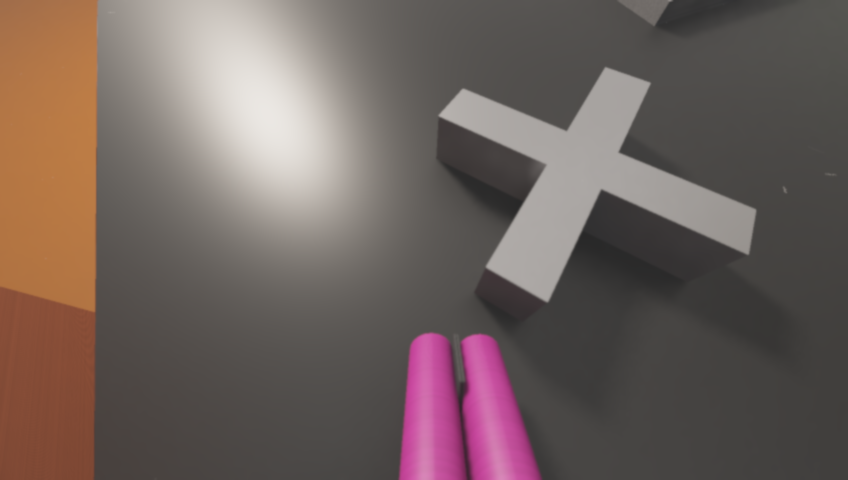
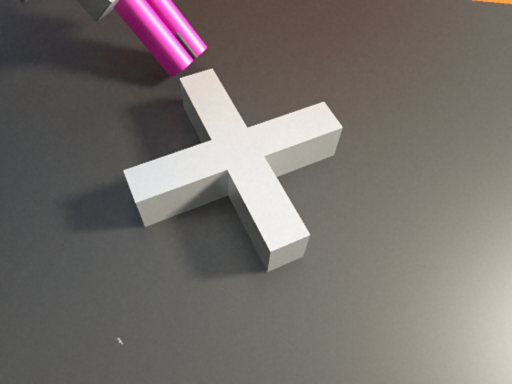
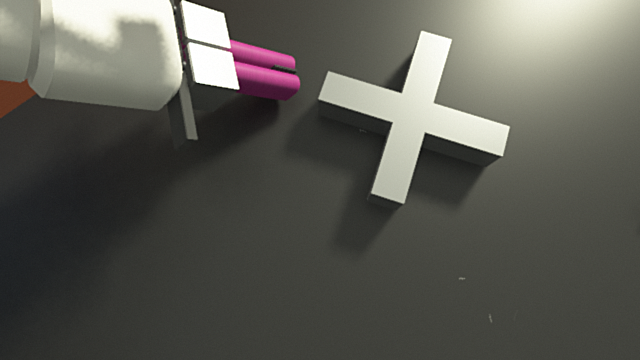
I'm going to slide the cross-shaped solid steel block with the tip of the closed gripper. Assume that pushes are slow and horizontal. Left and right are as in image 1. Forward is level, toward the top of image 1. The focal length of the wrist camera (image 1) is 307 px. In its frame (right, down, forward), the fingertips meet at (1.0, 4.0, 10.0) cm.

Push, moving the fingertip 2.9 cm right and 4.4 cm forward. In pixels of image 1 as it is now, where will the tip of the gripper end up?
(523, 242)

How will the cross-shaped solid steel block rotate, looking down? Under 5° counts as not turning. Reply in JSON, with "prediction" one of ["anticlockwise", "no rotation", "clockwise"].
{"prediction": "no rotation"}
